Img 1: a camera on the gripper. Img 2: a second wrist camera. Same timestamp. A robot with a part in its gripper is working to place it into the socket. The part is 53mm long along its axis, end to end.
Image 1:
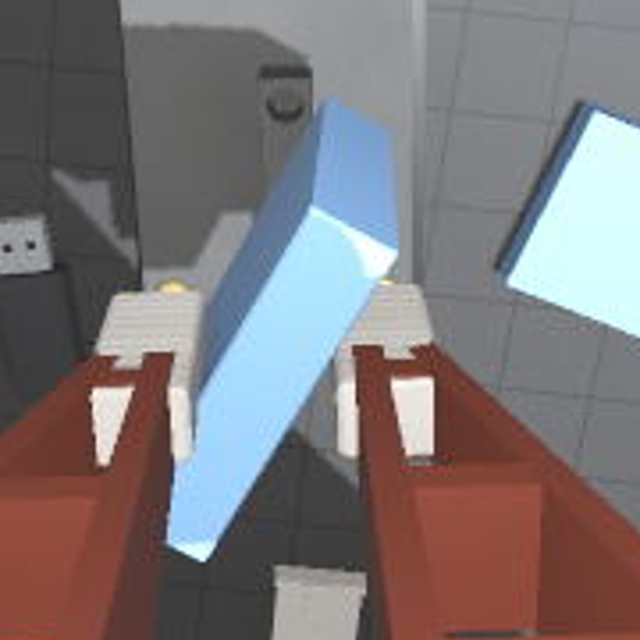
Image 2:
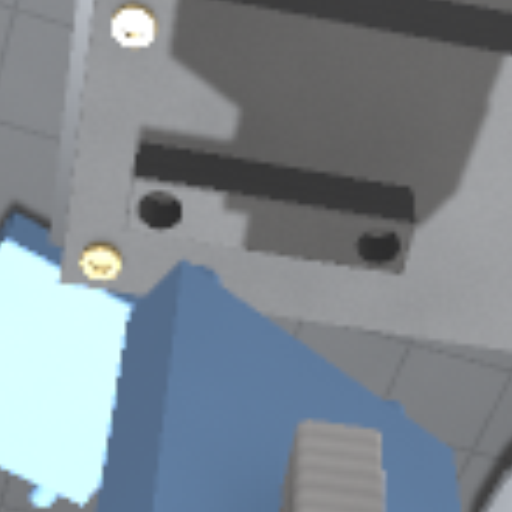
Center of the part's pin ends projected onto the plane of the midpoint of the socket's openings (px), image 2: (298, 236)
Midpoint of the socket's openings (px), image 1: (288, 193)
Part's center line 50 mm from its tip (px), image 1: (256, 382)

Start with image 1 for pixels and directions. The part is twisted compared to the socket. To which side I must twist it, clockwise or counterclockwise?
Counterclockwise

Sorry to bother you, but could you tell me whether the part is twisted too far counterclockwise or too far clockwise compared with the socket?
Clockwise

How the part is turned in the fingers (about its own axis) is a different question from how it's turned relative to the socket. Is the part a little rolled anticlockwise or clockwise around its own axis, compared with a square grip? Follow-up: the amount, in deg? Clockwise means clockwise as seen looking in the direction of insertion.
Clockwise, 31°
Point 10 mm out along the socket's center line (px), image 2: (268, 269)
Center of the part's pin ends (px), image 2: (296, 348)
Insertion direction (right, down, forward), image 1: [0.03, -0.36, 0.93]

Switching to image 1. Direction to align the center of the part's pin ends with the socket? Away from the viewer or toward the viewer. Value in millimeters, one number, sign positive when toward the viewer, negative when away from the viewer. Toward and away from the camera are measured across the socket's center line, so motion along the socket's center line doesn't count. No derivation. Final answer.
-4.0

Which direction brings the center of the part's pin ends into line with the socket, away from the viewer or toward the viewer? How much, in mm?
Away, 4.0 mm
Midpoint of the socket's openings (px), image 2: (270, 228)
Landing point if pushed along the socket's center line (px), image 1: (290, 170)
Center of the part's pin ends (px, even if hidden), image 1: (286, 223)
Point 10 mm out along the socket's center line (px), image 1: (286, 213)

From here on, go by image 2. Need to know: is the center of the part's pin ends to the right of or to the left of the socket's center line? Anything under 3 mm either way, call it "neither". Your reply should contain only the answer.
Right
